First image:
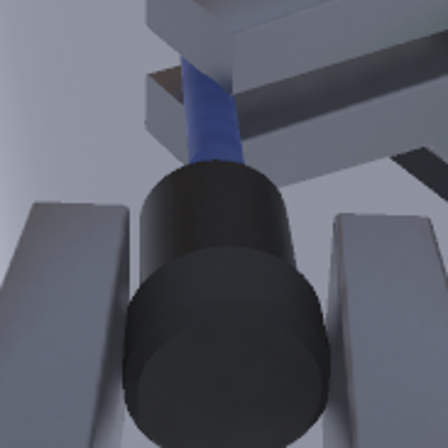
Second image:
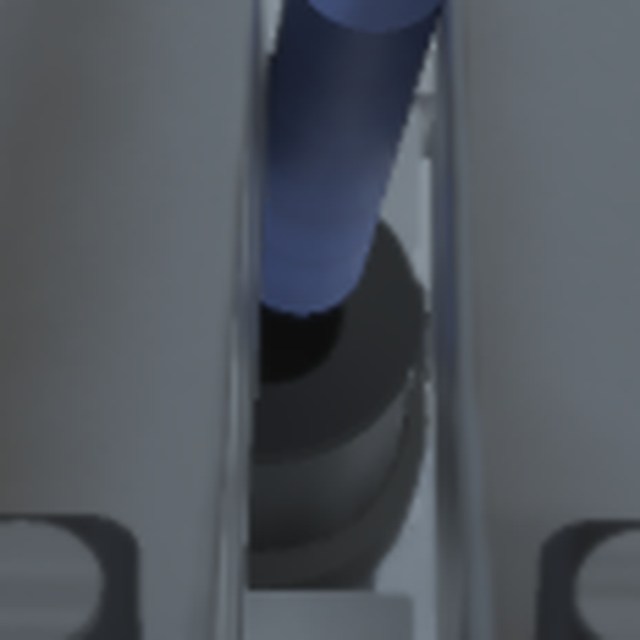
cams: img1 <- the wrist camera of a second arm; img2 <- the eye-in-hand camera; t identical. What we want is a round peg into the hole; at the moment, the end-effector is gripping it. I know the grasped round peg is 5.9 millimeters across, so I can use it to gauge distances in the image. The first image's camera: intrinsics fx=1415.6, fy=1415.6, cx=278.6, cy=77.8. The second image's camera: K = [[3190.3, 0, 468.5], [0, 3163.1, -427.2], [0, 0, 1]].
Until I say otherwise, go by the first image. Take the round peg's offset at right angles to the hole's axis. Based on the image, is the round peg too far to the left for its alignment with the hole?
No
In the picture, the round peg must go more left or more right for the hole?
More left
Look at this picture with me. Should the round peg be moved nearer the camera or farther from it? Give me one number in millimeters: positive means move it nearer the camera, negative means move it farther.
+1.1 mm
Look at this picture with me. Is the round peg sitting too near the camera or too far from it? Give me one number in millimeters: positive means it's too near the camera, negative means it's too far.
-1.1 mm
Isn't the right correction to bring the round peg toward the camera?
Yes
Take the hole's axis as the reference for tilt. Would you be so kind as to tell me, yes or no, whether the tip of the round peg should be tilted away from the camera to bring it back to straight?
Yes
